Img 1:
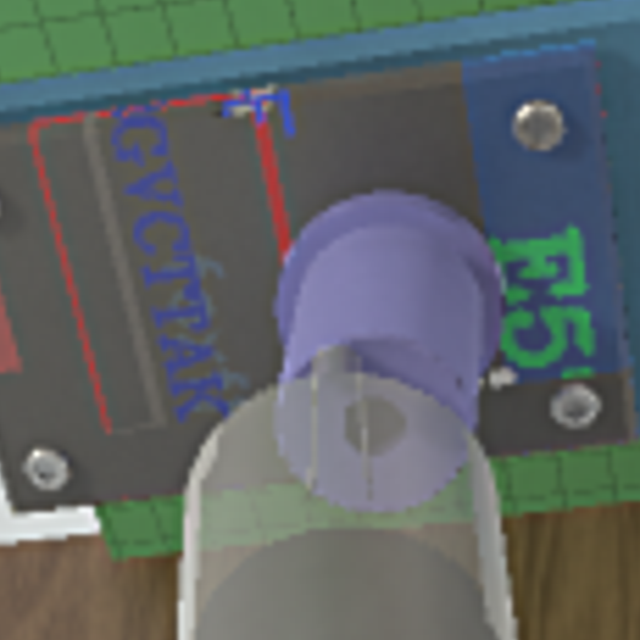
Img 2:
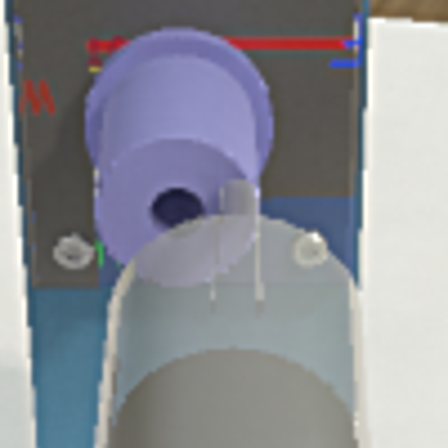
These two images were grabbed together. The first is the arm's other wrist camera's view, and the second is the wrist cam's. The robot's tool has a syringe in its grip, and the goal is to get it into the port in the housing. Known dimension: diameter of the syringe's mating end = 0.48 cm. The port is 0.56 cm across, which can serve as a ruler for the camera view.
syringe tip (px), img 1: (336, 364)
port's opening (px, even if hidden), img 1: (373, 426)
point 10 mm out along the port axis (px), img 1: (365, 485)
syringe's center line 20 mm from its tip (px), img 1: (340, 485)
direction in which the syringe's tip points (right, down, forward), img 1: [-0.02, -0.62, 0.79]
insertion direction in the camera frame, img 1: [0.07, -0.61, 0.79]
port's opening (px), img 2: (177, 213)
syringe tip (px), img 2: (238, 195)
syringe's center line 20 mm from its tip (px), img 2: (236, 301)
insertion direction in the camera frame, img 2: [-0.01, -0.59, 0.81]
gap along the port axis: 0.3 mm
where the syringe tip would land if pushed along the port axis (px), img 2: (238, 193)
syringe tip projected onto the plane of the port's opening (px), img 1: (336, 363)
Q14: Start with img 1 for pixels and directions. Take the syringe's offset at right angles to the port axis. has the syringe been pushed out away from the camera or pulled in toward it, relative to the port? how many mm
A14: pulled in toward the camera, 5.3 mm
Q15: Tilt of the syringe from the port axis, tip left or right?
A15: left
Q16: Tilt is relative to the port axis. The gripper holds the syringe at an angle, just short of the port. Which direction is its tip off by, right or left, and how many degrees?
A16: Left, 5 degrees
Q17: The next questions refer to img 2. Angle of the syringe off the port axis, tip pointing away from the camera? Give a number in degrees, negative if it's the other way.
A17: -5
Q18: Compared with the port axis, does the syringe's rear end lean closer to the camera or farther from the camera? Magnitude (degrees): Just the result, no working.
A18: 5 degrees farther
